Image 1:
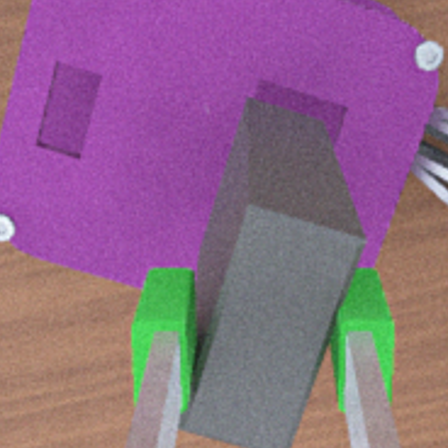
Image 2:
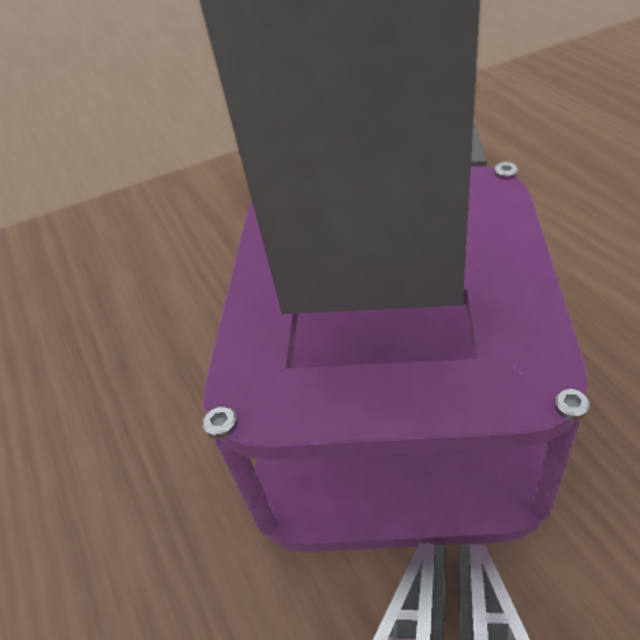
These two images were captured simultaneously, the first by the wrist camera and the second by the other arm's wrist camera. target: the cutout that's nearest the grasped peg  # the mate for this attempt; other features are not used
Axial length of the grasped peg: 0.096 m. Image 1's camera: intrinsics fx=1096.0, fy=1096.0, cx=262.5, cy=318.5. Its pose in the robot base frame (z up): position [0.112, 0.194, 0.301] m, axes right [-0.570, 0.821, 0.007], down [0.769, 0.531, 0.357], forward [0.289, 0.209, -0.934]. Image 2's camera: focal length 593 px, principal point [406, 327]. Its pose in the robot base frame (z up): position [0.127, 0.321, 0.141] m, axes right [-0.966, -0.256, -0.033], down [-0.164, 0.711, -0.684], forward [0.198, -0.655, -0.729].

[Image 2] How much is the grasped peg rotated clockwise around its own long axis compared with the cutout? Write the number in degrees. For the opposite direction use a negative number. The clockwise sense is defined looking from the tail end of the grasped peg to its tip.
0
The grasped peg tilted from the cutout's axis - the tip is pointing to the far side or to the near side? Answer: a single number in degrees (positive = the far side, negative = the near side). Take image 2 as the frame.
0
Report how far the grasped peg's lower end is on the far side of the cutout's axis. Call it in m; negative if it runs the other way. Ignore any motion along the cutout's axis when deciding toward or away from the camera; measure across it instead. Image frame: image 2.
0.004
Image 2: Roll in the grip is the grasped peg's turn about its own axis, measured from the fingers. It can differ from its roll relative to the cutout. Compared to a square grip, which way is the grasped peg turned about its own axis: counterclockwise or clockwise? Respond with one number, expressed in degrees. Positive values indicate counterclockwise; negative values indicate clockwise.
-18
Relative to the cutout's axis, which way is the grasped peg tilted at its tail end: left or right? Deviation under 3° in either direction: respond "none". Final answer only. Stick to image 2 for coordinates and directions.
none
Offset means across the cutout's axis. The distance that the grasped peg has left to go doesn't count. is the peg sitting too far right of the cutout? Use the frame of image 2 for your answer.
no
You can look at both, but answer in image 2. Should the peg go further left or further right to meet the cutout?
right
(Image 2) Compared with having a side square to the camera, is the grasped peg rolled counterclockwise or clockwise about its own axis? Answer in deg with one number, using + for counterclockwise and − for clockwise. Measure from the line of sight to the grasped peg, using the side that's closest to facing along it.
-4
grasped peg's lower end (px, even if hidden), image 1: [260, 185]
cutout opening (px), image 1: [276, 176]
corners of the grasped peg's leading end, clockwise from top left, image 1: [250, 102], [316, 123], [268, 264], [205, 245]
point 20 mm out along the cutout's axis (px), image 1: [278, 197]
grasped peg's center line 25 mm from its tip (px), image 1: [261, 214]
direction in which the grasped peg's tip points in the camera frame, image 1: [-0.02, -0.35, 0.93]
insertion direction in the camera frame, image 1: [-0.01, -0.36, 0.93]
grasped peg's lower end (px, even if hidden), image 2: [372, 284]
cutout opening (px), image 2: [381, 326]
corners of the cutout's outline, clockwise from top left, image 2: [294, 298], [466, 289], [478, 358], [285, 368]
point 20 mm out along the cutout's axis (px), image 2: [374, 259]
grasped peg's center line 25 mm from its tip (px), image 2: [363, 188]
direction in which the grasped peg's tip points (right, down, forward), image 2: [0.03, 0.68, 0.73]
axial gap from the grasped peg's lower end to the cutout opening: 0.010 m
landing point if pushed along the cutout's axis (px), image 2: [375, 315]
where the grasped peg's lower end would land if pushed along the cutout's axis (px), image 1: [259, 176]
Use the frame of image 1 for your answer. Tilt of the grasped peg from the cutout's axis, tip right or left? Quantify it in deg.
0°
